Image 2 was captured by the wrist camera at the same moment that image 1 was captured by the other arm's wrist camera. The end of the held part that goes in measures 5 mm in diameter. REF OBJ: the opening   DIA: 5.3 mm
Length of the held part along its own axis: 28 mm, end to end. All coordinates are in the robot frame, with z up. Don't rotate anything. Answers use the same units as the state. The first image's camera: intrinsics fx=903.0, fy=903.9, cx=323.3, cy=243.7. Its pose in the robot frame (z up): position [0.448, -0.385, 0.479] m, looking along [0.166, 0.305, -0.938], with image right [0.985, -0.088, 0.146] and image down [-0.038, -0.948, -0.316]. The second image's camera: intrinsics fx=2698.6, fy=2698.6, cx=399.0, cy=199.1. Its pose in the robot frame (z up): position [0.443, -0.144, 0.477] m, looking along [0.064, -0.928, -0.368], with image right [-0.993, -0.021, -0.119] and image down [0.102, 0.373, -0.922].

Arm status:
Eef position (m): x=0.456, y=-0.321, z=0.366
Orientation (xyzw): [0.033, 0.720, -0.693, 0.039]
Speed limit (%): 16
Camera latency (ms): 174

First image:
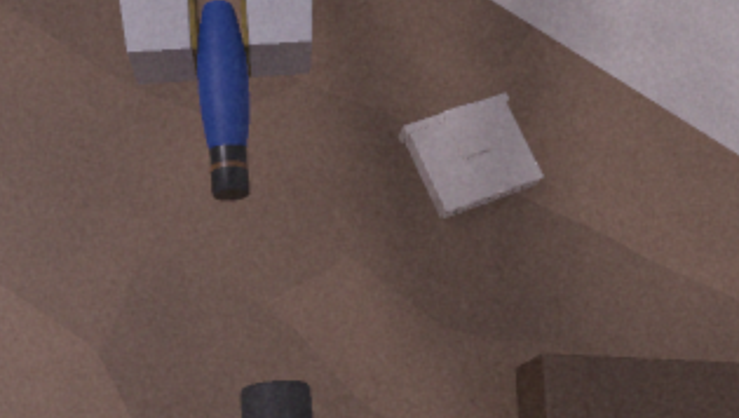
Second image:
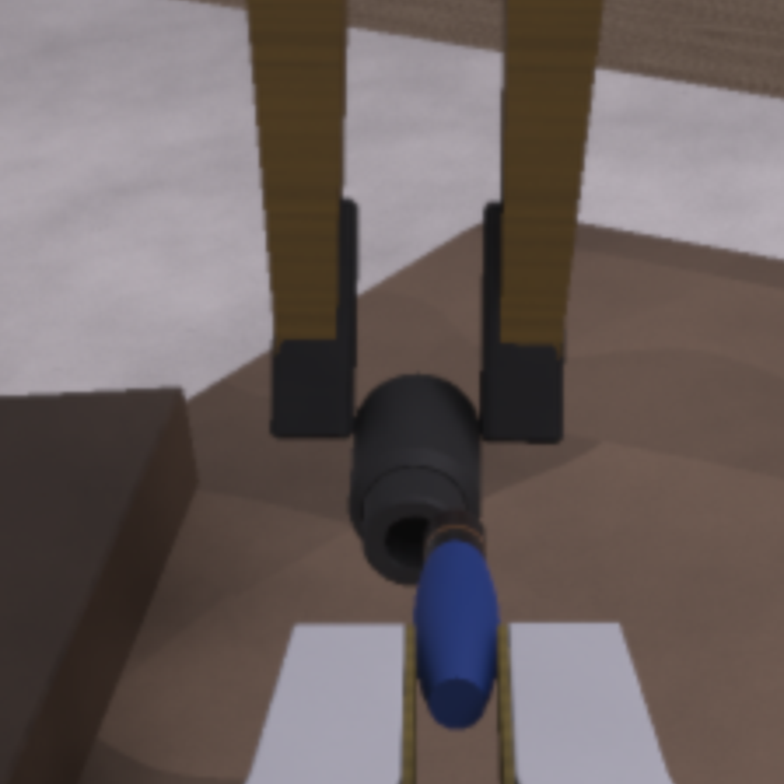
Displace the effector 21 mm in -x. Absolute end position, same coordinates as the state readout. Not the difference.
x=0.435, y=-0.321, z=0.366
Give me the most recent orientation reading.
[0.033, 0.720, -0.693, 0.039]
